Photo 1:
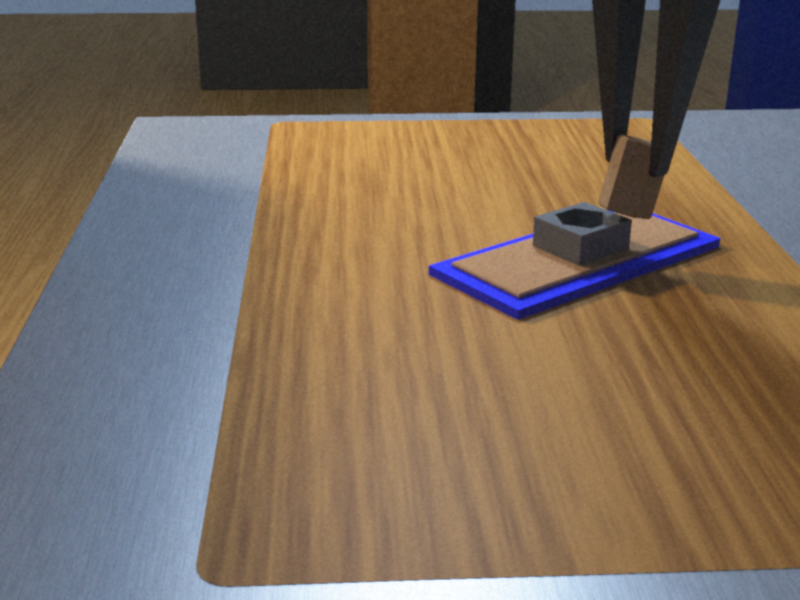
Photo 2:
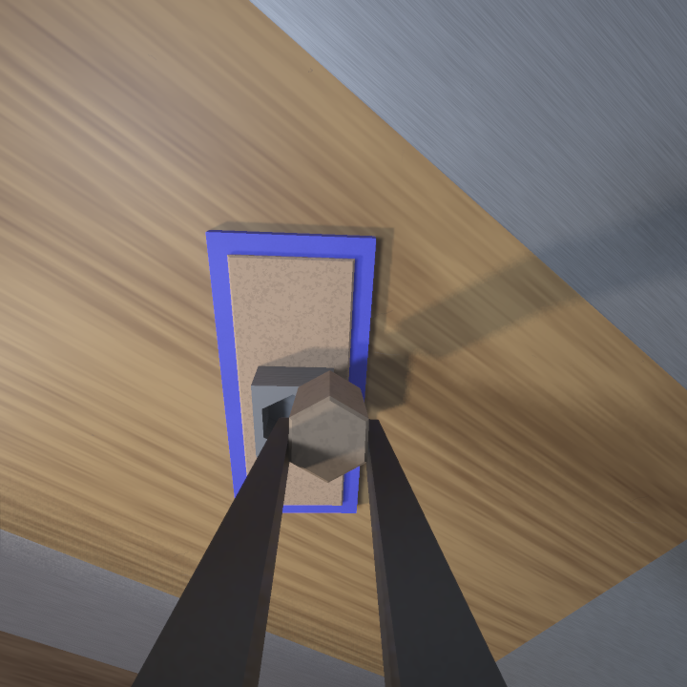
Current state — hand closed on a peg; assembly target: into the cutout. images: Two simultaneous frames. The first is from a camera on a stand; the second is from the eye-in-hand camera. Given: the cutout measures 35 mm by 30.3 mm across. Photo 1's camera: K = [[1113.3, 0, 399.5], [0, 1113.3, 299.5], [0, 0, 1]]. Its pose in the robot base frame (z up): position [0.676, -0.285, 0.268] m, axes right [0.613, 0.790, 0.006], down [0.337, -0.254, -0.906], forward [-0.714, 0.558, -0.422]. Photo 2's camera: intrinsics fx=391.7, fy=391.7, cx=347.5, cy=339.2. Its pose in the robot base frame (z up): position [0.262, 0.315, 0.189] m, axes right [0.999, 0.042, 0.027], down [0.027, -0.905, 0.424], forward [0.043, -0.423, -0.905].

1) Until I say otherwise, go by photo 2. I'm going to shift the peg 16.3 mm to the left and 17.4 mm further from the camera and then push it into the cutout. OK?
Not yet. Tilt the peg's back end 17 degrees further from the camera, pivoting on its leading end. Then make that move, and slide it straight in.
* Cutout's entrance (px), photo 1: (583, 218)
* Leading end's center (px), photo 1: (623, 212)
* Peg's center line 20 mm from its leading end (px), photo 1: (633, 180)
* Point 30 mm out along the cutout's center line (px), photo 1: (586, 170)
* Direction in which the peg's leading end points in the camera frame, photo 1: [-0.24, 0.94, 0.25]
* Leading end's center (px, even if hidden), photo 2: (328, 404)
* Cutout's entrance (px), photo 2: (293, 424)
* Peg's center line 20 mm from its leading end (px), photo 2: (328, 418)
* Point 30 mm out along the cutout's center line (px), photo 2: (286, 467)
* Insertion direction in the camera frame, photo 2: [-0.03, -0.42, 0.91]
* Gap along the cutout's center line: 5.5 mm
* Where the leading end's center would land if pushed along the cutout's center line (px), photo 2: (329, 397)
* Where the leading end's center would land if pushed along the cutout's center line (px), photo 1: (623, 220)
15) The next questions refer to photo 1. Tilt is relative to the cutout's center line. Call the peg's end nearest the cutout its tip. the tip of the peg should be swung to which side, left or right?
right
